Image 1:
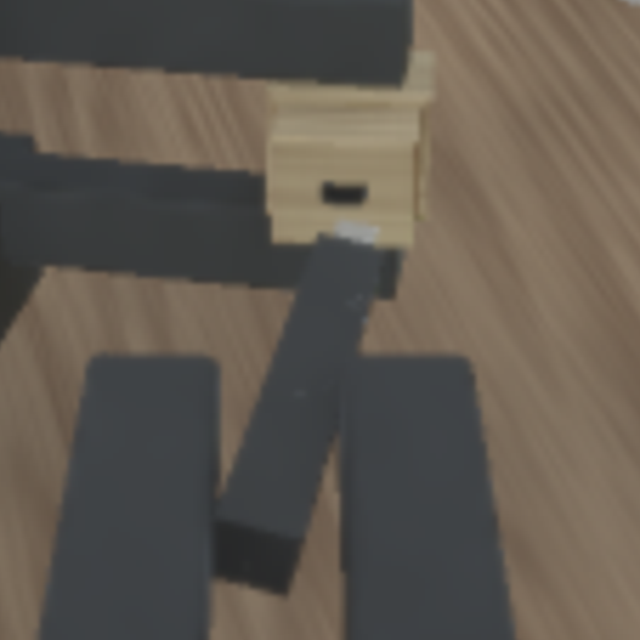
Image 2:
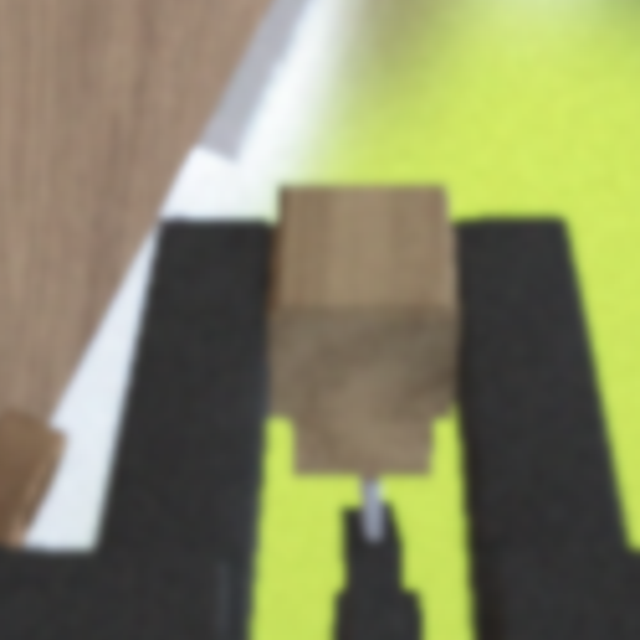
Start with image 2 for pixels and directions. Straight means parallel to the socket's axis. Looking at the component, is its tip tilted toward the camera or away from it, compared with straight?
away
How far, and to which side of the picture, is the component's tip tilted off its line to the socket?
2° to the left
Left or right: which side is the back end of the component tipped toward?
Right
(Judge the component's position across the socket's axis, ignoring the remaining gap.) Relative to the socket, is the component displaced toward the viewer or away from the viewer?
Away from the viewer
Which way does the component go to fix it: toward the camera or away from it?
Toward the camera, 1.9 mm.
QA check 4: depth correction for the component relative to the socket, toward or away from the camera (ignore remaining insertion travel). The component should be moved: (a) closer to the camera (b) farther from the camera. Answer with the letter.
a
